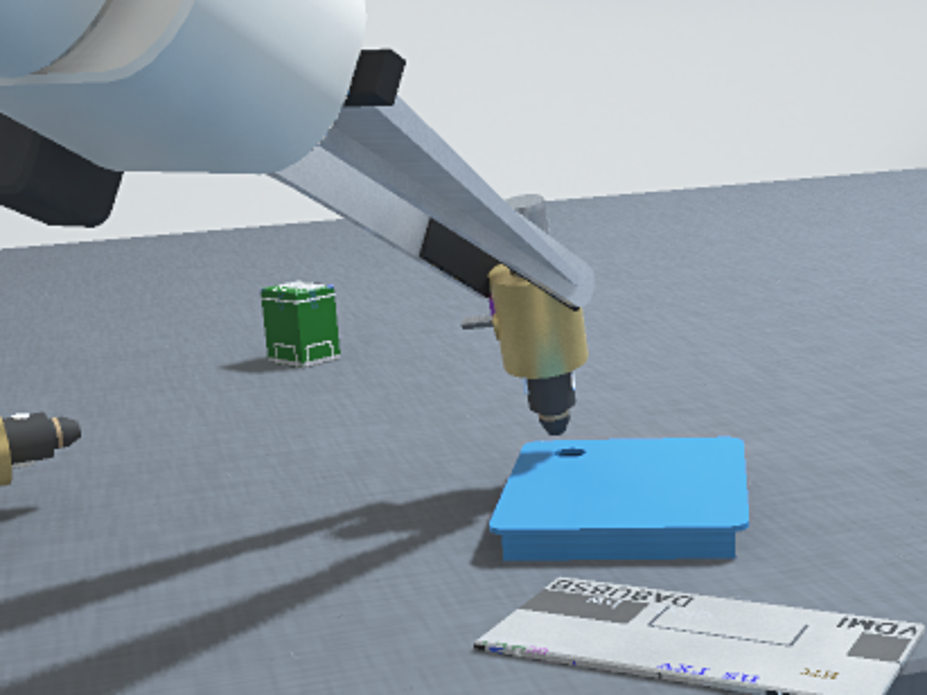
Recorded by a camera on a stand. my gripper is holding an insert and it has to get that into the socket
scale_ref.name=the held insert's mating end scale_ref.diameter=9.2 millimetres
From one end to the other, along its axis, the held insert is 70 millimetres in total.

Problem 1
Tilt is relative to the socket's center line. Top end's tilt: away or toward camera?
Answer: toward
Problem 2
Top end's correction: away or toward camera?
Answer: away
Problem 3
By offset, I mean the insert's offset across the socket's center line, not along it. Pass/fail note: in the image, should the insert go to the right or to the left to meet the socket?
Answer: To the right
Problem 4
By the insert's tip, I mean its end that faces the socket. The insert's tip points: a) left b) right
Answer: b
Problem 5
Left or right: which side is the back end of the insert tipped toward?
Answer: Left
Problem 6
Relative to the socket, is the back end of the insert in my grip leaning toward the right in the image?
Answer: No
